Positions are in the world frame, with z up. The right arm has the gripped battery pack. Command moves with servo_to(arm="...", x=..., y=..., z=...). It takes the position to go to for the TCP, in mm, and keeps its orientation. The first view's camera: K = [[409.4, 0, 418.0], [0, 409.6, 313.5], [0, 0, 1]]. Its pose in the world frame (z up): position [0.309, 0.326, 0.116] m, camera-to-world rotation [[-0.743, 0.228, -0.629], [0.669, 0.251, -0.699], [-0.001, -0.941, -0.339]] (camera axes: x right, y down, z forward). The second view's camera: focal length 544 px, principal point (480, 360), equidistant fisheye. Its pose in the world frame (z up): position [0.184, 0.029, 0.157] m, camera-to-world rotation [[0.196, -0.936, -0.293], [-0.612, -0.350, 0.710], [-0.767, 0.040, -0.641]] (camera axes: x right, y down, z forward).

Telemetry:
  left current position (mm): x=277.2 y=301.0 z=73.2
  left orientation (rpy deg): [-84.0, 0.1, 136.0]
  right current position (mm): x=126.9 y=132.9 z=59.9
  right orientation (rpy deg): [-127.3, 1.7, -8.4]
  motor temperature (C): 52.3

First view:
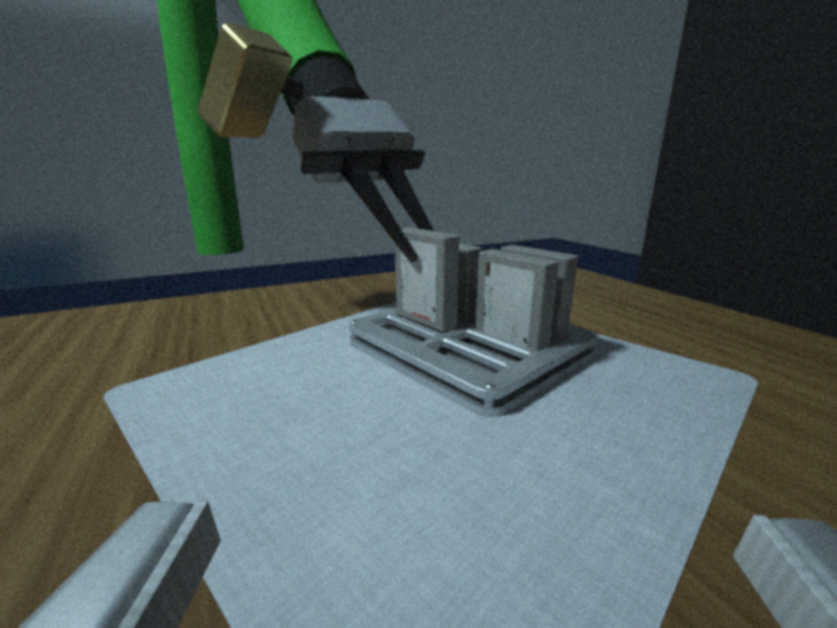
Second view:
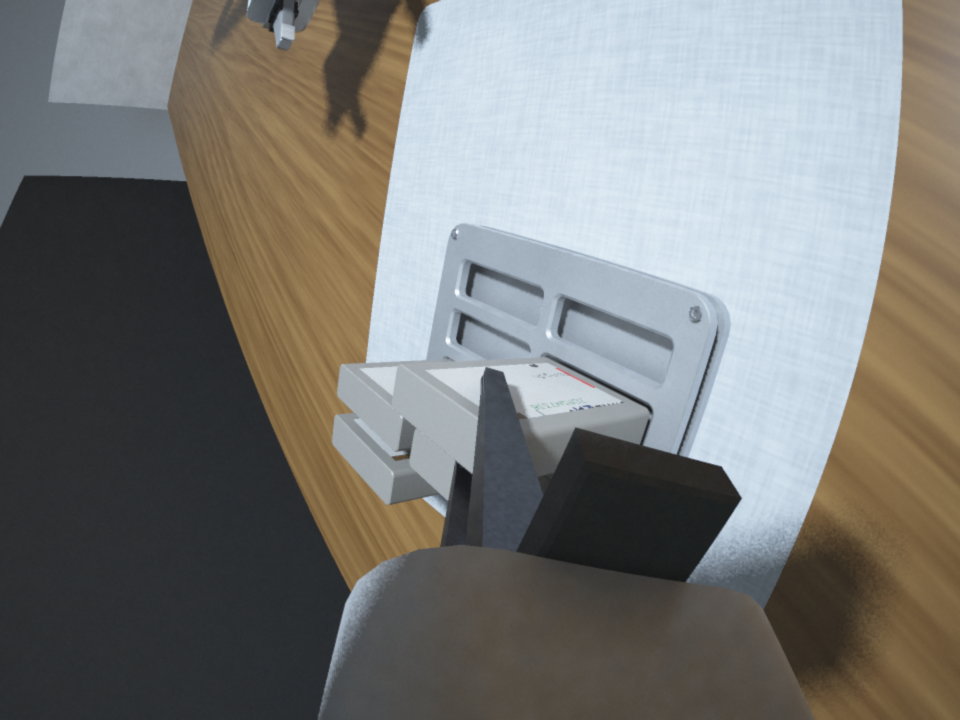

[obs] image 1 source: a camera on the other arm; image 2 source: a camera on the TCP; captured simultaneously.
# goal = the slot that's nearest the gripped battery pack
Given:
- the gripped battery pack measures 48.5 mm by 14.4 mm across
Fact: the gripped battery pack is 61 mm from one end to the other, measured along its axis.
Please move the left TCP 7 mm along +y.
servo_to(arm="left", x=277.2, y=308.0, z=73.2)
